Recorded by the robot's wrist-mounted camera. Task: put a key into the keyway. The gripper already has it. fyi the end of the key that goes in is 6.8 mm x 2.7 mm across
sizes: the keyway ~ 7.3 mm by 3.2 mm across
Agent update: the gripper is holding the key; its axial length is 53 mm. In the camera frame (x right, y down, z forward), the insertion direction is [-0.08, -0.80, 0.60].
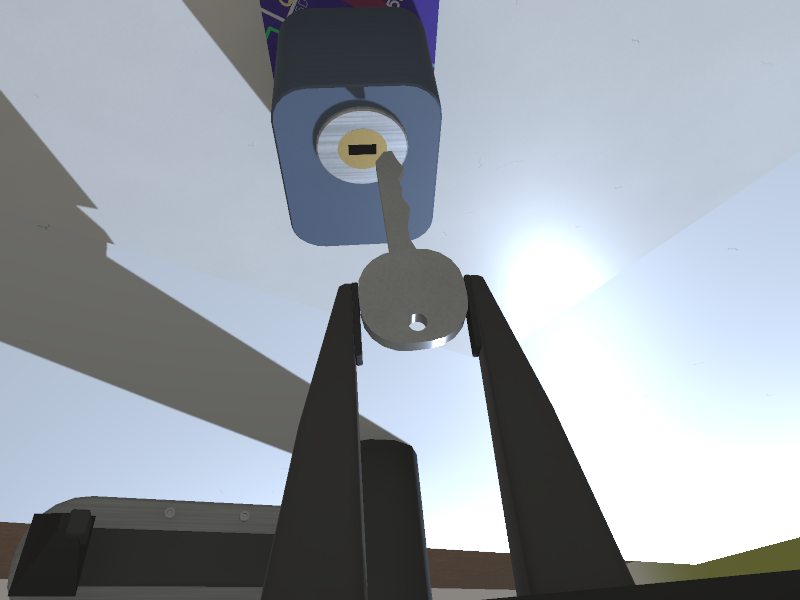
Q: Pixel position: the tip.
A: (387, 155)
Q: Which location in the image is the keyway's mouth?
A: (362, 149)
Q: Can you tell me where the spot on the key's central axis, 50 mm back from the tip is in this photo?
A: (418, 332)
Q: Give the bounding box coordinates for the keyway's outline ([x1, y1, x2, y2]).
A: [348, 143, 376, 155]
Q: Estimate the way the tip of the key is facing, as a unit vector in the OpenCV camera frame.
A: [-0.14, -0.86, 0.49]
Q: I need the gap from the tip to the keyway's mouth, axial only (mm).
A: 5.5 mm
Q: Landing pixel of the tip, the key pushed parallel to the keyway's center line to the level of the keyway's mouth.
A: (386, 141)
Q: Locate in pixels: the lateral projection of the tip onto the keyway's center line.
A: (363, 163)
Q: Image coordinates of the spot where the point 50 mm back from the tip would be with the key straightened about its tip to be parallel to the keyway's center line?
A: (405, 318)
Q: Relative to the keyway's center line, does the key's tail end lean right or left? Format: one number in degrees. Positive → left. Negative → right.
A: -2.9
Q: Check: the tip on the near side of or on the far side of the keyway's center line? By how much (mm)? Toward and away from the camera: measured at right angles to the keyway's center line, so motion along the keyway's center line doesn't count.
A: near side, 1.9 mm
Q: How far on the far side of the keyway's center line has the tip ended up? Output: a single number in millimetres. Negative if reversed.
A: -1.9
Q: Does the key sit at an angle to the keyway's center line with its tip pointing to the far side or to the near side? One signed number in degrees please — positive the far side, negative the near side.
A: -6.9
